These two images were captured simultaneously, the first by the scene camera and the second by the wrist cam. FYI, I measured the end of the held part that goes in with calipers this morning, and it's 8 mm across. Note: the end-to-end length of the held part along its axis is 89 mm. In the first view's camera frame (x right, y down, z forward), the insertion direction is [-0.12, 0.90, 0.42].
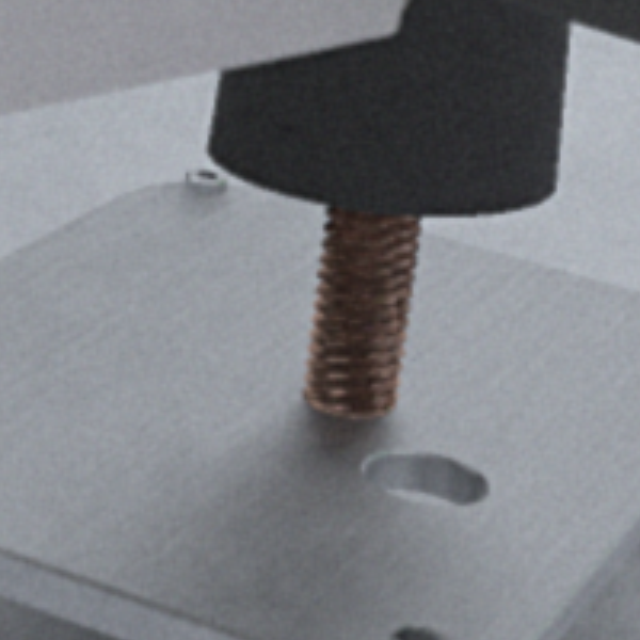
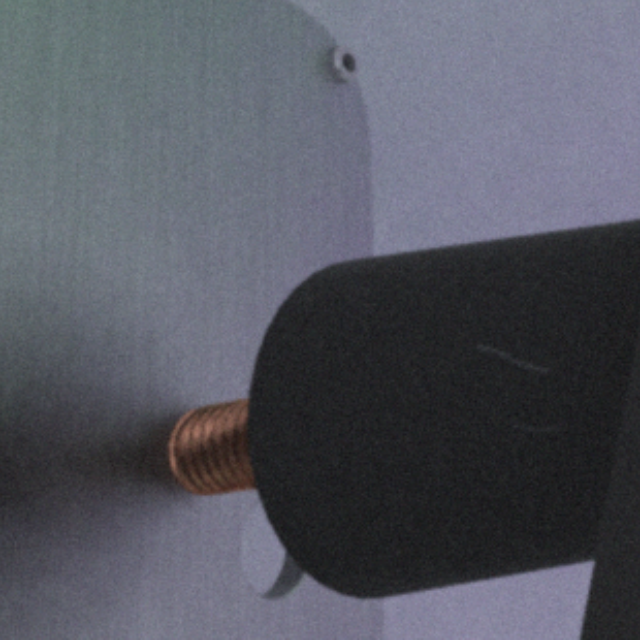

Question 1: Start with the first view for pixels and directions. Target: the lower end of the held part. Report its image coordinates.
(349, 402)

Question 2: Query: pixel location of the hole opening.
(425, 477)

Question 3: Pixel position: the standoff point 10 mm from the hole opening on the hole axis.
(450, 358)

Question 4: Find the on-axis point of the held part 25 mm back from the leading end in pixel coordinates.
(388, 103)

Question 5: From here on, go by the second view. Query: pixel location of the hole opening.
(279, 544)

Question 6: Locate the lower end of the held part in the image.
(202, 451)

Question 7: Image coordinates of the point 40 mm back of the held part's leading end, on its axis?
(579, 391)

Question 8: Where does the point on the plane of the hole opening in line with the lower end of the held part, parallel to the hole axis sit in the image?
(199, 451)

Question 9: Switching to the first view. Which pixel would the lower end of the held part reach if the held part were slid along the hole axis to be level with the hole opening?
(348, 406)

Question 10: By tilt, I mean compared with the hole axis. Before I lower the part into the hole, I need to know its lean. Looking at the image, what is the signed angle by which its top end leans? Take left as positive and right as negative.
3.3°

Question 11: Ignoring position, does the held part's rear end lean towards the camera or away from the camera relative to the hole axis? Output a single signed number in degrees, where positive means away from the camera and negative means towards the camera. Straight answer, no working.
1.6

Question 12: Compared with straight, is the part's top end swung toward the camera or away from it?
The top end is swung away from the camera.

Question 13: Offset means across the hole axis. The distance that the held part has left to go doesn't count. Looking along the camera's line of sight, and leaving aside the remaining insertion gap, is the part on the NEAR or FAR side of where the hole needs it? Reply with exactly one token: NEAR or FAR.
FAR

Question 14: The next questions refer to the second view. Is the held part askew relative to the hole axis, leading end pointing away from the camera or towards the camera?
Away

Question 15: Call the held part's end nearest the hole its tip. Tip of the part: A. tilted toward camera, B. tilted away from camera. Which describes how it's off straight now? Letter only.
B
